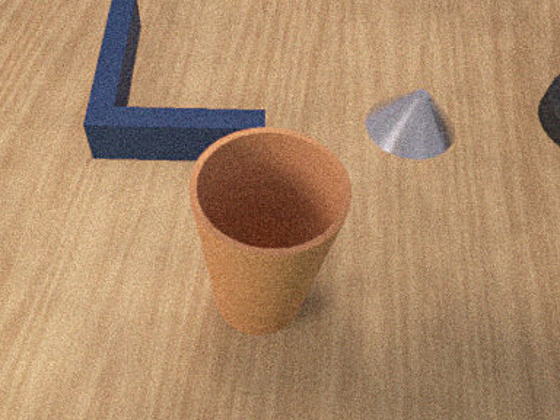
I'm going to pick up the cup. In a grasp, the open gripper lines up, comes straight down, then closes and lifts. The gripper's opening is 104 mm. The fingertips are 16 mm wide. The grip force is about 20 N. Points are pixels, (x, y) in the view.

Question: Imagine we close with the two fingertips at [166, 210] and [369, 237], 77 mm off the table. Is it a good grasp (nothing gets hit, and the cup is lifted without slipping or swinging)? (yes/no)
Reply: yes
